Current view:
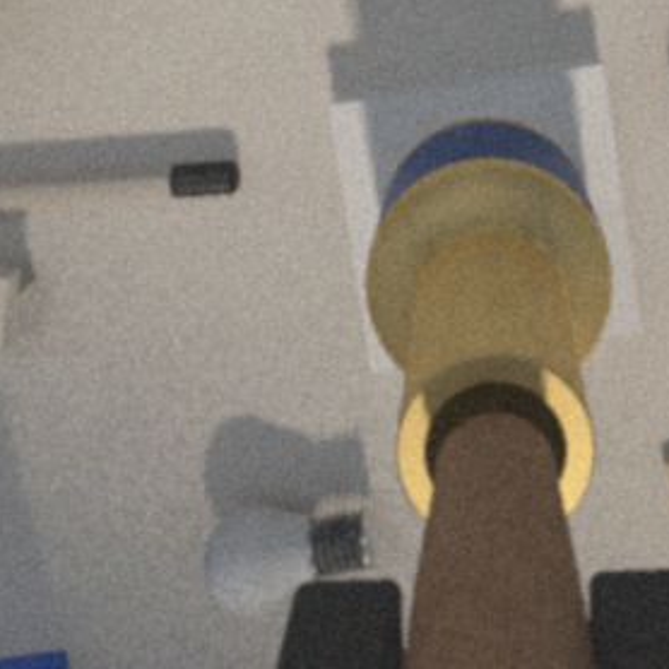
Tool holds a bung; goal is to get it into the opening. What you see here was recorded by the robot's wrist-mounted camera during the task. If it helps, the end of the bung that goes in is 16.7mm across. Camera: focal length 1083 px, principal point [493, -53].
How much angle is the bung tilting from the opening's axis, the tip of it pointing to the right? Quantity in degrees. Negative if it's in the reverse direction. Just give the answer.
+1

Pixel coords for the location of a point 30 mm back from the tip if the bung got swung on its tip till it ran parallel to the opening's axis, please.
[502, 646]

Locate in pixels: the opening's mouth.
[495, 451]

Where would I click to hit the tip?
[496, 471]

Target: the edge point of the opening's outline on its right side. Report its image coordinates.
[567, 448]

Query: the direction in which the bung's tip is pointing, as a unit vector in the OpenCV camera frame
[0.00, -0.05, 1.00]

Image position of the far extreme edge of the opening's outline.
[498, 521]

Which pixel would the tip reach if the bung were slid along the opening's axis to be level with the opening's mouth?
[495, 464]

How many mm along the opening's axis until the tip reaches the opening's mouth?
2 mm

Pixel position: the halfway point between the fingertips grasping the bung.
[496, 630]

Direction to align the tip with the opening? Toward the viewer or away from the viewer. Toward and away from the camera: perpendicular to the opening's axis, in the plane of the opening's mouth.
toward

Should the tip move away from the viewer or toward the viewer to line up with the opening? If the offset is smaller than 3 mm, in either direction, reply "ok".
ok

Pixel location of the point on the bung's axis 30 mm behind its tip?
[498, 643]

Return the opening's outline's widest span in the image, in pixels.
145 px

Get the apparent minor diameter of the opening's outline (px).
140 px
